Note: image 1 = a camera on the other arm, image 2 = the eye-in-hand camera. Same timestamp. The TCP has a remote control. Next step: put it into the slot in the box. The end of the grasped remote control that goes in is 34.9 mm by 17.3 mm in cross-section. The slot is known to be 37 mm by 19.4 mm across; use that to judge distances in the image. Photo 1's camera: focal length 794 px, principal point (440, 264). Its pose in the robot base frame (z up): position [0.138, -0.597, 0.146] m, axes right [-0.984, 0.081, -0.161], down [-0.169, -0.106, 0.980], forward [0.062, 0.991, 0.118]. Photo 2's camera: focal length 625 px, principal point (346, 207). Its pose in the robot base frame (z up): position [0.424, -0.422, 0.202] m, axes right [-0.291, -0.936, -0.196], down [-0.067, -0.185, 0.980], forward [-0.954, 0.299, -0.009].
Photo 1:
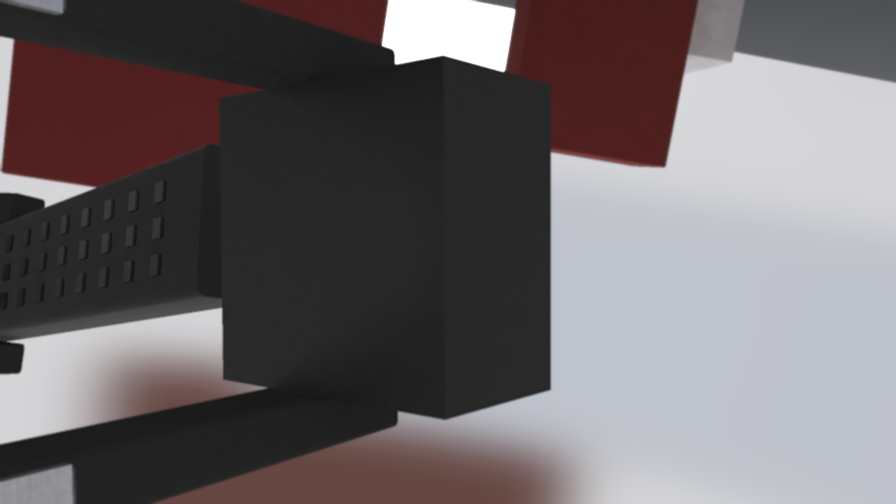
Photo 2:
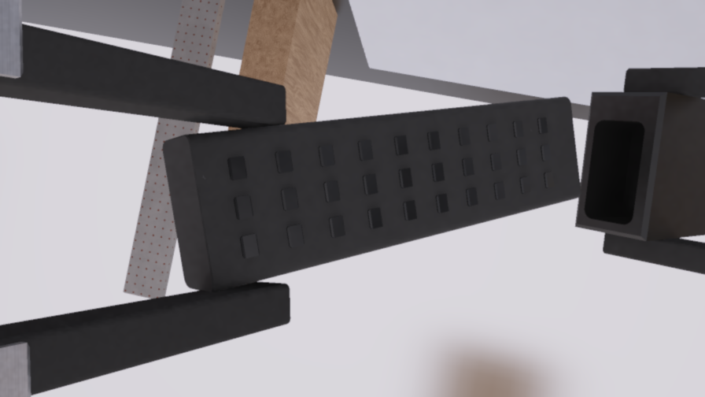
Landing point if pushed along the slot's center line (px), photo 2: (596, 152)
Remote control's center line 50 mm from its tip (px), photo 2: (453, 167)
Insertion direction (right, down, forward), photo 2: [0.80, -0.02, 0.60]
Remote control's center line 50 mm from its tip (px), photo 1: (121, 253)
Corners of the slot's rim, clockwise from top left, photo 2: (595, 119), (646, 121), (631, 226), (583, 217)

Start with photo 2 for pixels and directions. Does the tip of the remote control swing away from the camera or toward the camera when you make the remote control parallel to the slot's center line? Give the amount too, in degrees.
0°
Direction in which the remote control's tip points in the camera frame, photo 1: [0.76, -0.13, -0.63]
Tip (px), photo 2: (554, 149)

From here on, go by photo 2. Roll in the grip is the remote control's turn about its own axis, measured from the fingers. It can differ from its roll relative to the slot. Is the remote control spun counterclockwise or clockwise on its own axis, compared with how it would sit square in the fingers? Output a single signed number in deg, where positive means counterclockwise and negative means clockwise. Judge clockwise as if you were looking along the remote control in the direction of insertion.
1
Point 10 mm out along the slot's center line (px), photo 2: (597, 171)

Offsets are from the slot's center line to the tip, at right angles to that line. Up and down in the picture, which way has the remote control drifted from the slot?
Up

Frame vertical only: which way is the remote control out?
Toward the top
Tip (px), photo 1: (234, 223)
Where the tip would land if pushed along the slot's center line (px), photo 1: (309, 221)

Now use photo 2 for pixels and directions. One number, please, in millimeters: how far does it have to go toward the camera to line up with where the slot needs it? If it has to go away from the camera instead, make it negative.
+7 mm

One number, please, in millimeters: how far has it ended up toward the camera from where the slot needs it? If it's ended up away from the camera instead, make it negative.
-7 mm
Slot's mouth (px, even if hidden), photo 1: (280, 254)
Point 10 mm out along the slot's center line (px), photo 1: (249, 253)
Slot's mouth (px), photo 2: (613, 171)

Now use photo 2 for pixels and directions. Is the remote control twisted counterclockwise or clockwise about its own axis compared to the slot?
Counterclockwise

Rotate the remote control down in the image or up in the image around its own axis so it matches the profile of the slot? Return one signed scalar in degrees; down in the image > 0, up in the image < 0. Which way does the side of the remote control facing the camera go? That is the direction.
10

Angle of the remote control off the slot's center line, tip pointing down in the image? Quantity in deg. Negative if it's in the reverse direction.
-8

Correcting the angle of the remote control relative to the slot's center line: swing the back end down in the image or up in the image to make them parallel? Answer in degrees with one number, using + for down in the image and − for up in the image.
-8
